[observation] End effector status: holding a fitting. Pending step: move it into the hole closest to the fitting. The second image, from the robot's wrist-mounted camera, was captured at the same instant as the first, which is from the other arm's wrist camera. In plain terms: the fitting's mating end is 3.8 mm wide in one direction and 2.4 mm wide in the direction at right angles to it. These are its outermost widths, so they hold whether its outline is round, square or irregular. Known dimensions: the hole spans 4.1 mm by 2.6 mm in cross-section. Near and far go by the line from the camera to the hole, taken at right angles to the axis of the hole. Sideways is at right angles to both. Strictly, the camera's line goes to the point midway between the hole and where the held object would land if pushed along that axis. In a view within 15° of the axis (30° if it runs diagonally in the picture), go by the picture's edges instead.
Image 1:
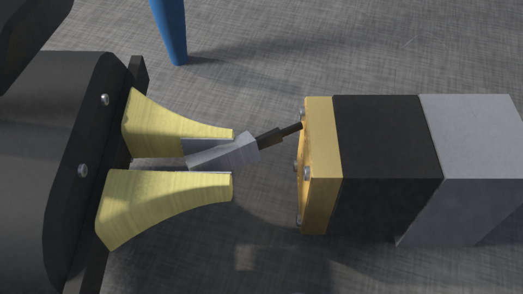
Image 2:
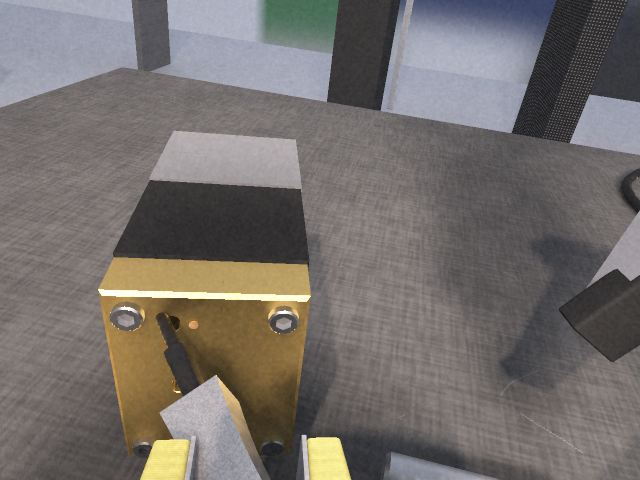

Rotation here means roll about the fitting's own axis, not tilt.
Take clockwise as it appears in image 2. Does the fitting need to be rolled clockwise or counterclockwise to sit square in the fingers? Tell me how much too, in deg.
Clockwise, 23°
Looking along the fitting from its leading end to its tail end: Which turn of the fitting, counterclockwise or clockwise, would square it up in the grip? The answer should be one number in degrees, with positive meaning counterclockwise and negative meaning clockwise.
23
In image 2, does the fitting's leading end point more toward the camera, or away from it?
Away
